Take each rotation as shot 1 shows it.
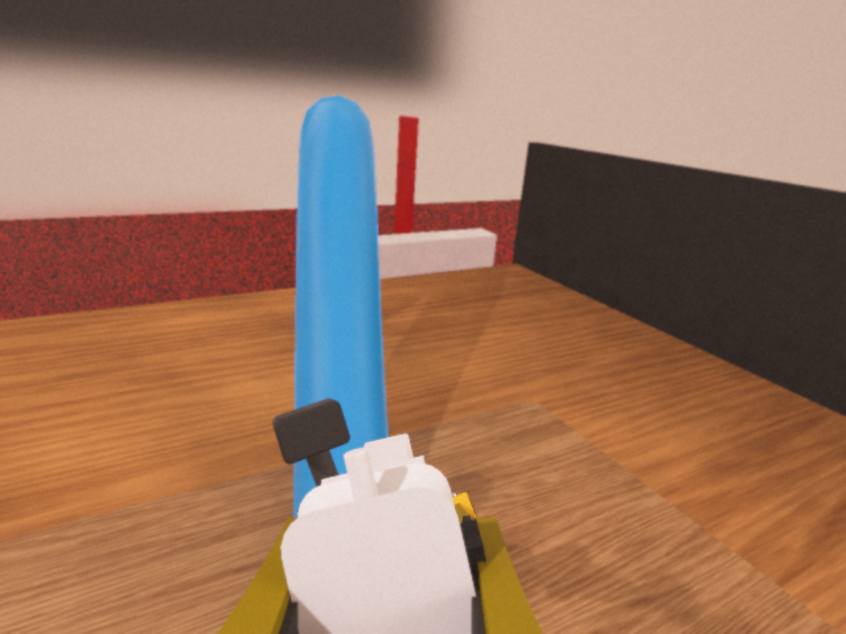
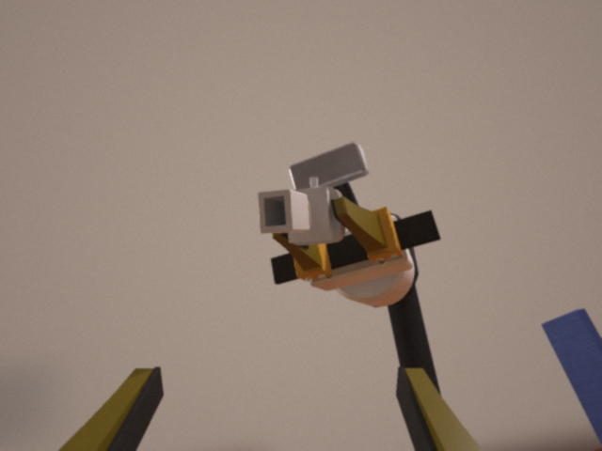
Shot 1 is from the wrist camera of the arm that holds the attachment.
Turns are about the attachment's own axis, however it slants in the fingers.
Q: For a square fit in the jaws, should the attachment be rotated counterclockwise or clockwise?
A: Clockwise
